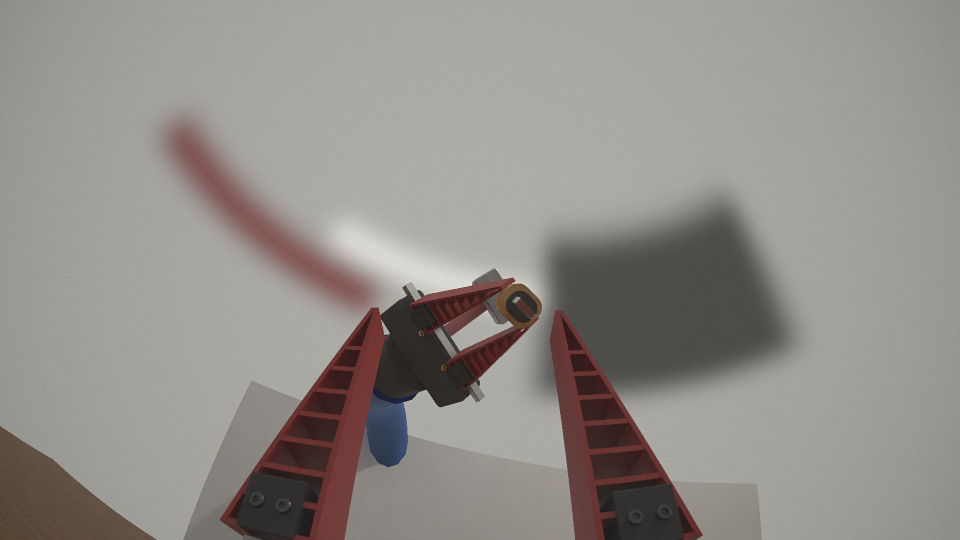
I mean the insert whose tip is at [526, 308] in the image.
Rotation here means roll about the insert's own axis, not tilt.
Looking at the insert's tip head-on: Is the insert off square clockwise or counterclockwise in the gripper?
counterclockwise
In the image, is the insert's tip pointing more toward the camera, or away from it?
toward
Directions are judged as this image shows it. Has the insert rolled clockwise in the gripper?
no
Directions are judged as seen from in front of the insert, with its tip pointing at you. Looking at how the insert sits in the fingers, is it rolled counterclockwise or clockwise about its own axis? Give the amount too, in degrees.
12° counterclockwise
